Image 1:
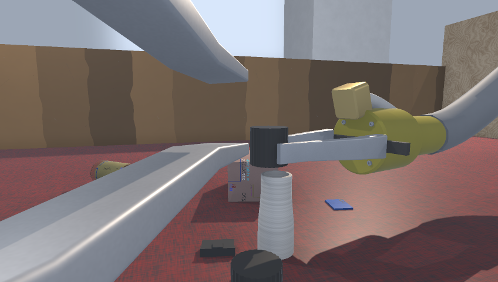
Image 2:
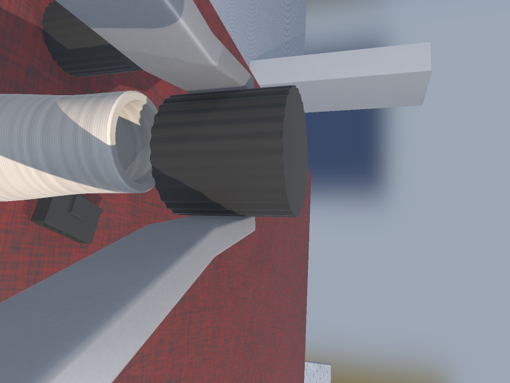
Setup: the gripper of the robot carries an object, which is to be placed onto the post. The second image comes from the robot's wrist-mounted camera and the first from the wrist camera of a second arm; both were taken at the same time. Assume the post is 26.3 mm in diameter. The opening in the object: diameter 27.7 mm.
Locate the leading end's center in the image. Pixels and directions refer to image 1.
(268, 163)
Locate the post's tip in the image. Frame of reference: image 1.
(276, 173)
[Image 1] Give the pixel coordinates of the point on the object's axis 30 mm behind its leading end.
(269, 128)
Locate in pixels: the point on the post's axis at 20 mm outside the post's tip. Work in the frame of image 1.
(276, 150)
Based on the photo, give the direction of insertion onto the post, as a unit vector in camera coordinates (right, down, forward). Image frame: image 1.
[0.00, 0.99, 0.13]
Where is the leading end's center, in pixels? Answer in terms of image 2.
(182, 155)
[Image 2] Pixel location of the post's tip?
(141, 142)
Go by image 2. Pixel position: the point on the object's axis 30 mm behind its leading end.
(292, 152)
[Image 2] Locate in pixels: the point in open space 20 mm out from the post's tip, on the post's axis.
(212, 139)
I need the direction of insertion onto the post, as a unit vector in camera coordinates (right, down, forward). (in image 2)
[-0.96, 0.00, 0.29]
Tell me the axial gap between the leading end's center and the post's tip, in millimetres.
8.7 mm
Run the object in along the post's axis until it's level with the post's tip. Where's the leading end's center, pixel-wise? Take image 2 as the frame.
(153, 156)
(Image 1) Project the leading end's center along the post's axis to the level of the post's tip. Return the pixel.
(268, 173)
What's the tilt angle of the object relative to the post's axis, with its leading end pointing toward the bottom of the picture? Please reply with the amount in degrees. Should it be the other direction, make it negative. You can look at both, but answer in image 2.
0.0
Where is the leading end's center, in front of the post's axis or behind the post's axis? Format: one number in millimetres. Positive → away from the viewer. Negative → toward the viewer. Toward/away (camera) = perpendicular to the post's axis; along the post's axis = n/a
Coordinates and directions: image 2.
5.2
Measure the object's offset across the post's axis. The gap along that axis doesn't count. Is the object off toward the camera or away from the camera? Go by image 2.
away from the camera
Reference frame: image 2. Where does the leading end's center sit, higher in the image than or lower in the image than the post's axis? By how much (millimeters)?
Lower, 3.9 mm
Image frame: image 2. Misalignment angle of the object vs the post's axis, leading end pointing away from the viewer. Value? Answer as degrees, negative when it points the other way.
0.0
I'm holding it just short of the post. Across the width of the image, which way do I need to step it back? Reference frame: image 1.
To the right.
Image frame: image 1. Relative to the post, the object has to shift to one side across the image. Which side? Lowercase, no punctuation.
right
